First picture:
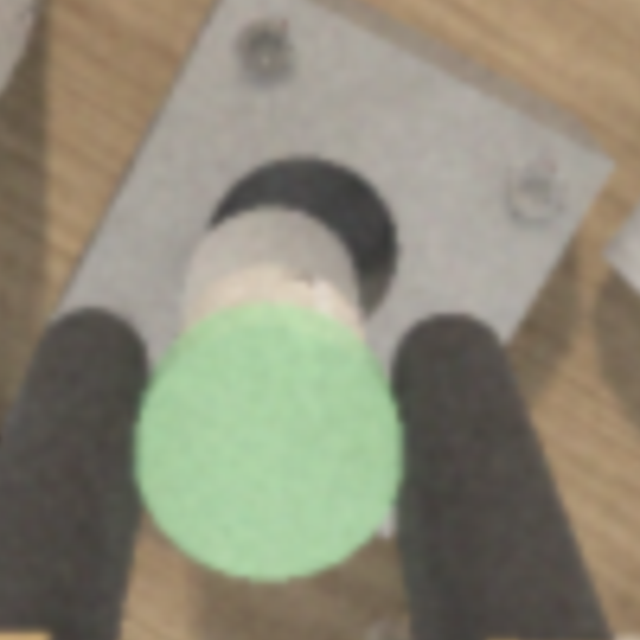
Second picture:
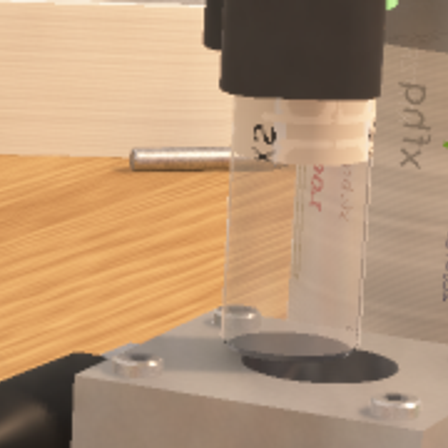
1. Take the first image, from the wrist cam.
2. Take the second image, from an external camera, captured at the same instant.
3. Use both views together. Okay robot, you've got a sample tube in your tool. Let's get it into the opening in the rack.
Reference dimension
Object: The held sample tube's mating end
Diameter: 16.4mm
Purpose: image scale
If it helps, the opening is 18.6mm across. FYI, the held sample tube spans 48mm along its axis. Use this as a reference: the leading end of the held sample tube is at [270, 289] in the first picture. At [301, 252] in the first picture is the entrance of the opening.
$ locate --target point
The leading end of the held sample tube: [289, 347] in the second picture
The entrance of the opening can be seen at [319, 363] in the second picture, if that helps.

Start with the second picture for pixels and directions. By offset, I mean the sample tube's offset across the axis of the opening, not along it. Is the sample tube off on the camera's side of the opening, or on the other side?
the other side
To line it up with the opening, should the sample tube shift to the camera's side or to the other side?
the camera's side
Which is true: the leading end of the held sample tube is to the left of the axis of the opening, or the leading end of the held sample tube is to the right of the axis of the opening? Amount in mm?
left, 3.7 mm
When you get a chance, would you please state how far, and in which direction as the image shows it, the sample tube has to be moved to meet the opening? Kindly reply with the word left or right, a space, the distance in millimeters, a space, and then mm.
right 3.7 mm
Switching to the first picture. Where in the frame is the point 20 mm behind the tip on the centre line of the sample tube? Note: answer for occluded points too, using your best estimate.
[269, 348]
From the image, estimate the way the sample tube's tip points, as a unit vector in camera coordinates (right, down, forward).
[0.07, -0.30, 0.95]
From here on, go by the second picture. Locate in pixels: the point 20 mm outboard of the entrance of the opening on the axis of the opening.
[330, 196]
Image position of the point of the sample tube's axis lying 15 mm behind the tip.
[297, 222]
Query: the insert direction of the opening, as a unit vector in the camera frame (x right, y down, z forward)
[-0.04, 0.94, 0.33]
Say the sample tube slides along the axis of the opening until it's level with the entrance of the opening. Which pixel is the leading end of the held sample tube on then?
[288, 356]
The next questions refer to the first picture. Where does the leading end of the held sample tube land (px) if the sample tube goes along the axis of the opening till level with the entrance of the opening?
[270, 286]
